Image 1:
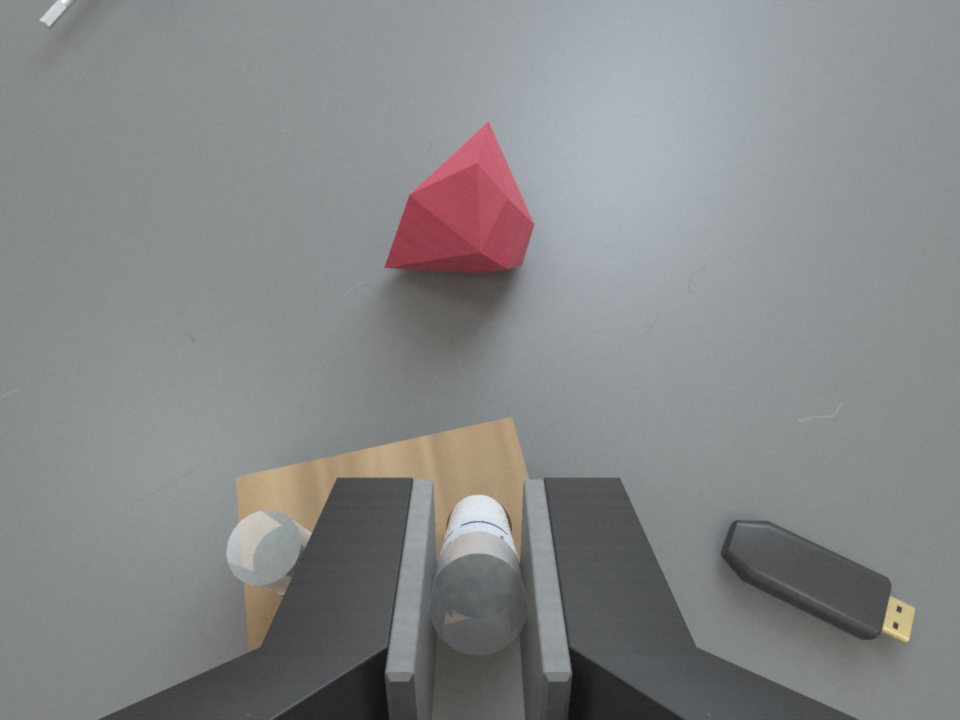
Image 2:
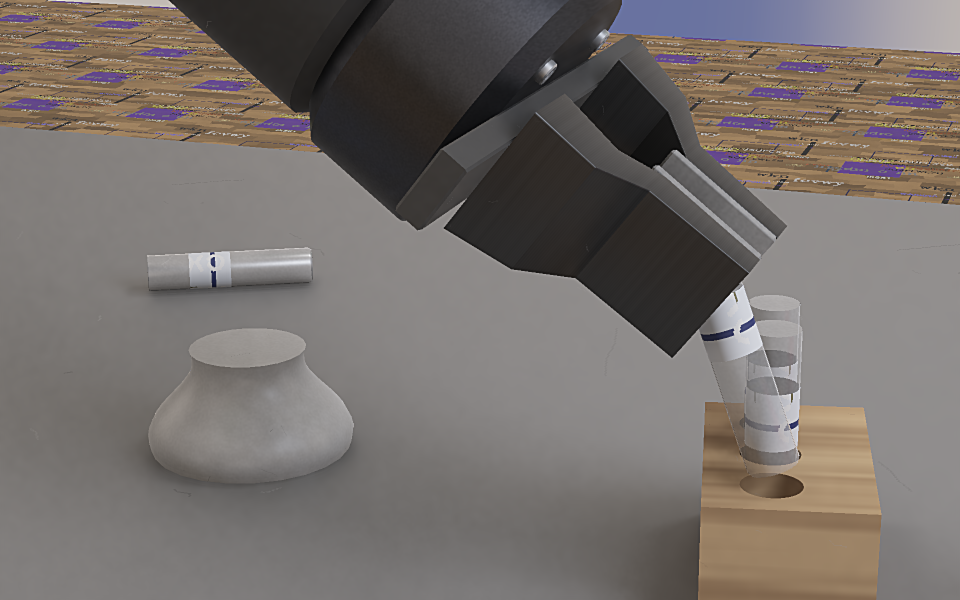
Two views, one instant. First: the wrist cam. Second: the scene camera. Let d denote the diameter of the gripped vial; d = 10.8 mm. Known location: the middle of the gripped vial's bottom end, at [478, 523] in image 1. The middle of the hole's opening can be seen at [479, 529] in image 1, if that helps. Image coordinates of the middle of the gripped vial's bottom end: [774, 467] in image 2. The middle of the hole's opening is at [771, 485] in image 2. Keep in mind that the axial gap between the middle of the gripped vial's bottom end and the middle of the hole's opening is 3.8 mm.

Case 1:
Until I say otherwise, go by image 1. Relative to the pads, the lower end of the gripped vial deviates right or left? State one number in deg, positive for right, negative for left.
0

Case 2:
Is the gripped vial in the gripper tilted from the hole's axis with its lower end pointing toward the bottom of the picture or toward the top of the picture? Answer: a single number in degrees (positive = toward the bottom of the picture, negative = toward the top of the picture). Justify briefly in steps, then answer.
Lower end at [478, 523]
30 mm back along its center line: [478, 561]
If it were straight, that would be at [480, 483]
The difference has a component of 75.3 px toward the bottom of the picture
At about 7.2 px/mm, that's 75.3 / 7.2 = 10.5 mm
Its rear end leans asin(10.5 / 30) = 20° that way, so its lower end points toward the top of the picture
Final answer: -20

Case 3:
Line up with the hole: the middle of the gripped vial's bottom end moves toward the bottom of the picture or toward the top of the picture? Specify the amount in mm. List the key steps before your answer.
Lower end at [478, 523], hole at [479, 529]
Gap along the axis ≈ 3.8 mm
Pushed straight in, it lands at [478, 527]
Its miss has a component of 1.9 px toward the top of the picture
Scale that way ≈ 5.32 px/mm
Offset = 1.9 / 5.32 = 0.4 mm
Final answer: 0.4 mm down

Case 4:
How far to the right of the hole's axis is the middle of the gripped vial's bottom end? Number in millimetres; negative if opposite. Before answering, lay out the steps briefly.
Lower end at [478, 523], hole at [479, 529]
Gap along the axis ≈ 3.8 mm
Pushed straight in, it lands at [478, 527]
Its miss has a component of 0.8 px left
Scale that way ≈ 5.23 px/mm
Offset = 0.8 / 5.23 = 0.2 mm
Final answer: -0.2
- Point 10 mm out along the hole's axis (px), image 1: [479, 518]
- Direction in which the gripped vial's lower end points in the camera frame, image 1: [0.00, 0.08, 1.00]
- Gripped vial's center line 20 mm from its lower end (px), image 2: [743, 374]
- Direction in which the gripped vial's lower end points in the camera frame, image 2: [0.33, 0.93, 0.17]
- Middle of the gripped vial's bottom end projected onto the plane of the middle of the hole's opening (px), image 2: [773, 485]
